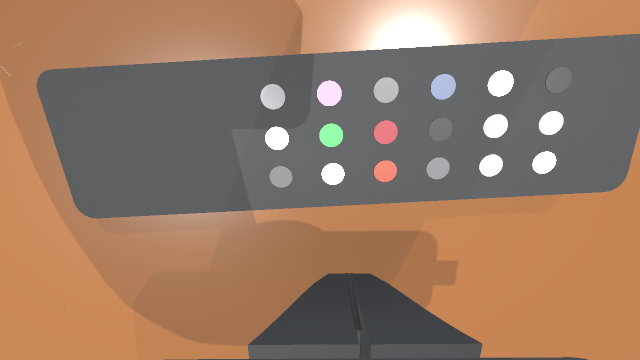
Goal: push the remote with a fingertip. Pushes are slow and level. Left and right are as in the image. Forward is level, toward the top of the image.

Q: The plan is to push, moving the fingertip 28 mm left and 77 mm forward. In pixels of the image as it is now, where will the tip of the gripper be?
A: (260, 66)

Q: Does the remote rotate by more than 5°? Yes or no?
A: Yes
